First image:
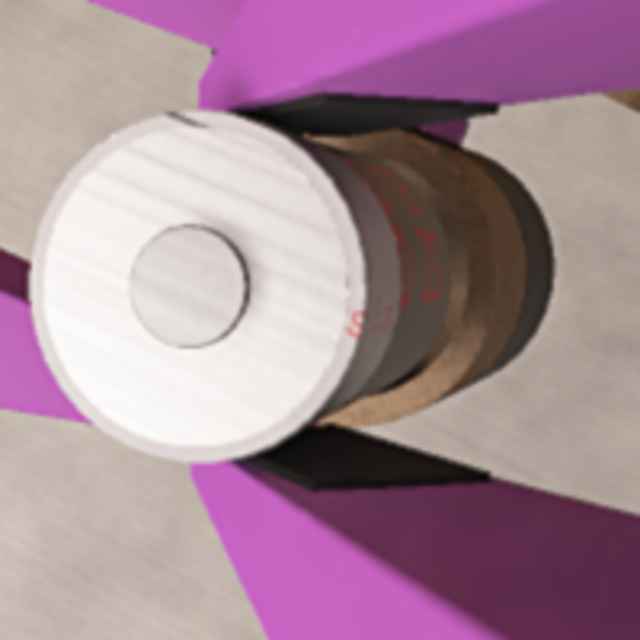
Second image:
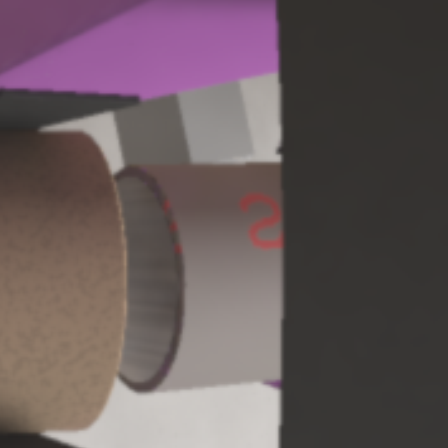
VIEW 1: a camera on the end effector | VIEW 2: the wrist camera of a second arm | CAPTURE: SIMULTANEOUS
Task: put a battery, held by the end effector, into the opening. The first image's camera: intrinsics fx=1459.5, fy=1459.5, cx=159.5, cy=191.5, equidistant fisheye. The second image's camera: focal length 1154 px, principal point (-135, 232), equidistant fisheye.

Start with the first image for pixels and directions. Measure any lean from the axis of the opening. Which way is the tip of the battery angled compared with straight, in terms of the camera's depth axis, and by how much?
Away from the camera, 5°
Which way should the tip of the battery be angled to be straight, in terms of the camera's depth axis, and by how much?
Toward the camera, 5°
